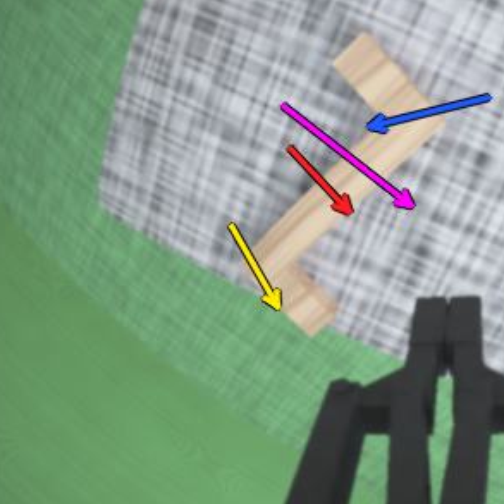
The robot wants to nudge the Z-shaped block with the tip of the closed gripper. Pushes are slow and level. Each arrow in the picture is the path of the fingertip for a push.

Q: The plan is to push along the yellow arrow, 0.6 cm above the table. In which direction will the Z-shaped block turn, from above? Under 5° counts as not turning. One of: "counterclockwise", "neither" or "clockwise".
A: counterclockwise
